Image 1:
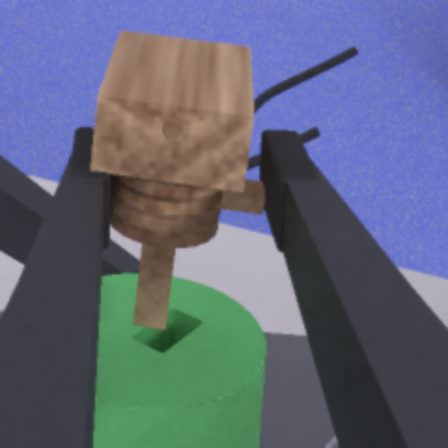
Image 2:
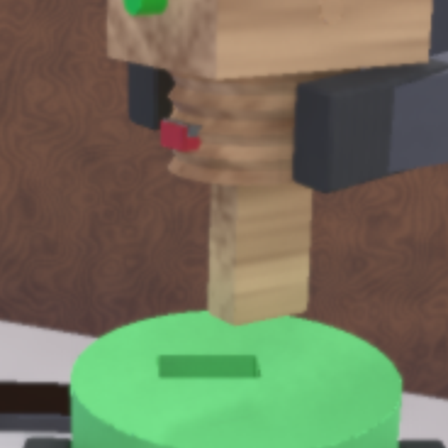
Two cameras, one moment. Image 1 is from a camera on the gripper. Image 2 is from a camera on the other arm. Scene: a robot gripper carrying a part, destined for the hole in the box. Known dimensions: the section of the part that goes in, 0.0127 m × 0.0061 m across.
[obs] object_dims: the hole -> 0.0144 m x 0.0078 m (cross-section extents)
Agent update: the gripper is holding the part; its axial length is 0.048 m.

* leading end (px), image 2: (257, 313)
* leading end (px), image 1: (151, 308)
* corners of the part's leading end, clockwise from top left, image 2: (210, 314), (279, 301), (304, 312), (235, 326)
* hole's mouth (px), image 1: (168, 329)
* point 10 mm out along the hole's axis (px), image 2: (210, 300)
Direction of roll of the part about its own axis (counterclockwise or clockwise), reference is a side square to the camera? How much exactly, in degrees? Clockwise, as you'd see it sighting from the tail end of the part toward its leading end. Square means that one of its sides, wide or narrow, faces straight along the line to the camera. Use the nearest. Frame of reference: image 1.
0°
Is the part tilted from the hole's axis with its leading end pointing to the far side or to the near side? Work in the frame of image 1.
far side
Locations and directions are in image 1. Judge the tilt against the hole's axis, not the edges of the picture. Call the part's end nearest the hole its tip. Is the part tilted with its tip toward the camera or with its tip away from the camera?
It's tilted 3° with its tip away from the camera.
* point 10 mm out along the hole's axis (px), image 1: (170, 283)
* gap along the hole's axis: 7.9 mm
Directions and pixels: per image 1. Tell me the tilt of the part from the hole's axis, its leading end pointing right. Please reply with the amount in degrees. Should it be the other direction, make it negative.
-4
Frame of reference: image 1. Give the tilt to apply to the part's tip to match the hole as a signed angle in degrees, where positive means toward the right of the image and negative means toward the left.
+4°
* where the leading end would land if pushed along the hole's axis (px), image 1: (149, 345)
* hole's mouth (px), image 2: (208, 366)
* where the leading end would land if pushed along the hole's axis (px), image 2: (255, 365)
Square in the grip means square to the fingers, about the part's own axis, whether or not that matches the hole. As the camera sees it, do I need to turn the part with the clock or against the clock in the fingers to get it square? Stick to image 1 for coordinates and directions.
against
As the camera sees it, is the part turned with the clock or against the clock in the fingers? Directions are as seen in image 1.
with
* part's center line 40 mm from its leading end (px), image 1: (175, 112)
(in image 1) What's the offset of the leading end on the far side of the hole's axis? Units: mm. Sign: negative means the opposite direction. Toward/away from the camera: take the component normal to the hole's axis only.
-5.8
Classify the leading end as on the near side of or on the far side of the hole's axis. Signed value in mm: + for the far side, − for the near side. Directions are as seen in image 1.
-5.8
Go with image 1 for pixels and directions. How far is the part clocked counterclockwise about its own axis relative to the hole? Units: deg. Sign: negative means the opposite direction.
32
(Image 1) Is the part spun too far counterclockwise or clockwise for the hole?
Counterclockwise
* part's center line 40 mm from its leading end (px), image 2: (267, 21)
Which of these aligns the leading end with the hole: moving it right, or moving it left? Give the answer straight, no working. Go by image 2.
left
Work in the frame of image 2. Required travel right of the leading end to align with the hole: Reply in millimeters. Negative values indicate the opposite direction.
-6.7
